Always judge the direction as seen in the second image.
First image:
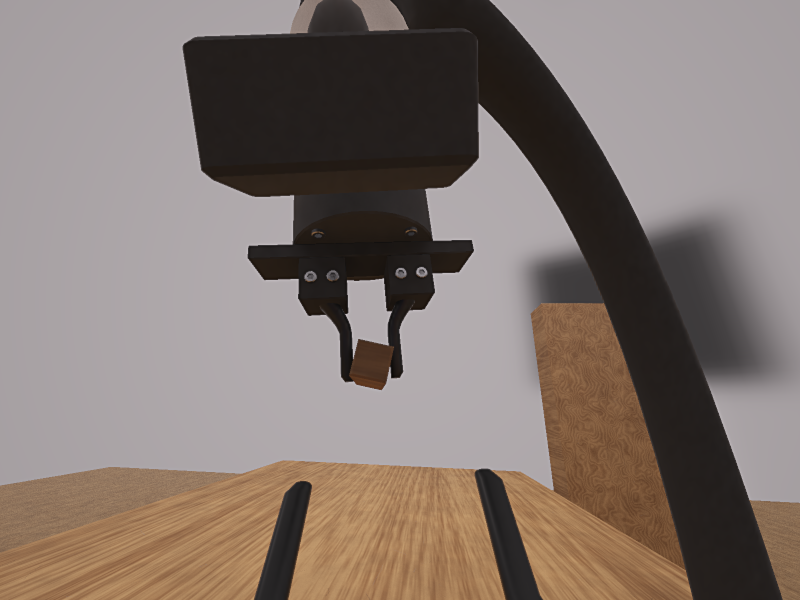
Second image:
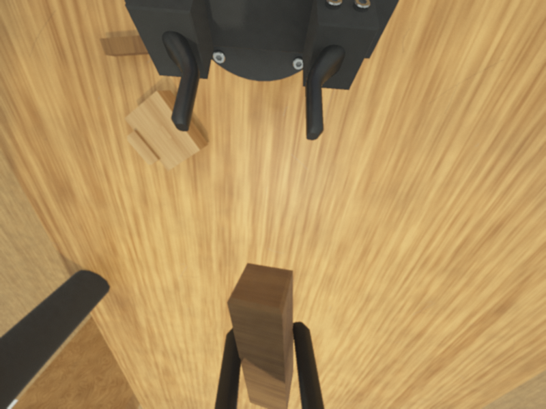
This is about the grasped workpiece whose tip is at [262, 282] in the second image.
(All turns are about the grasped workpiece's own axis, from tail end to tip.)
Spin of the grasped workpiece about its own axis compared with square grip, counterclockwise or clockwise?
Clockwise
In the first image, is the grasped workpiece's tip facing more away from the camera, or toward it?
Toward
